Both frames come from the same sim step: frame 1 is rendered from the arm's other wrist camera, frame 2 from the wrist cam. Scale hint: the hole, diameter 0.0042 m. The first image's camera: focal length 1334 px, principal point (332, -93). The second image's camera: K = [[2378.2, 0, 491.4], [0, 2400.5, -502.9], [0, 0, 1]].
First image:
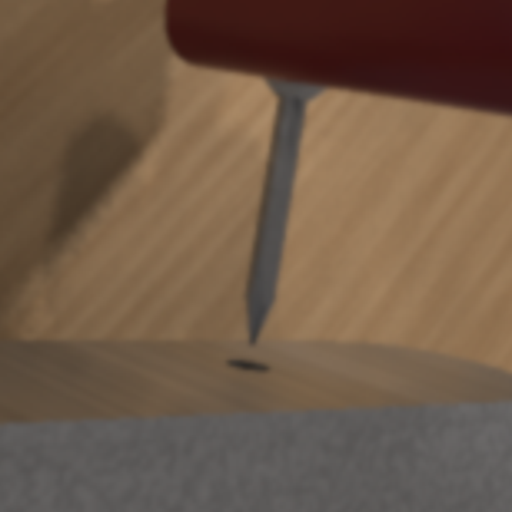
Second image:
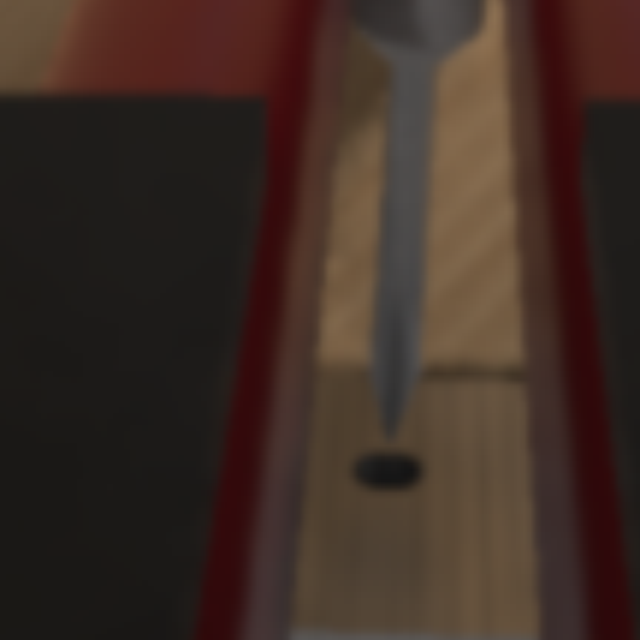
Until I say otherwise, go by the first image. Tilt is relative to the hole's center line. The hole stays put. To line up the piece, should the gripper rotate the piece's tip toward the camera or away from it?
Rotate the tip 2° away from the camera.

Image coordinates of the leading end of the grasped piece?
(252, 344)

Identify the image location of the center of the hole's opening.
(248, 365)

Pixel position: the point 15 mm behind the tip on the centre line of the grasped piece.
(278, 183)

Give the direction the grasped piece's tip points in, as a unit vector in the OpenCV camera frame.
[-0.16, 0.97, -0.18]

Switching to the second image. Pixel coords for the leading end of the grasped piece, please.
(389, 440)

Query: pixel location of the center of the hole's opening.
(388, 470)

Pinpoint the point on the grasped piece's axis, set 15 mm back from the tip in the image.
(406, 193)

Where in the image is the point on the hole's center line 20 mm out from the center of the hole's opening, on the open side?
(401, 143)

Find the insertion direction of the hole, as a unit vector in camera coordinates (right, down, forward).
[-0.05, 0.99, 0.17]

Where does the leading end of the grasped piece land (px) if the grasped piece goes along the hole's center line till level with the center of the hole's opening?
(388, 470)

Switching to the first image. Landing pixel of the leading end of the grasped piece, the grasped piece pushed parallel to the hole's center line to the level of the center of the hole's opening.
(248, 365)

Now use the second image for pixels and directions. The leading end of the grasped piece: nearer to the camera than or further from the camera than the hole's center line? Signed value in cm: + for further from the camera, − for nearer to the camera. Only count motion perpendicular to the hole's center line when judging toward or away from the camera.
0.00

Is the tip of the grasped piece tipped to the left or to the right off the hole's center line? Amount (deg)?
1° left
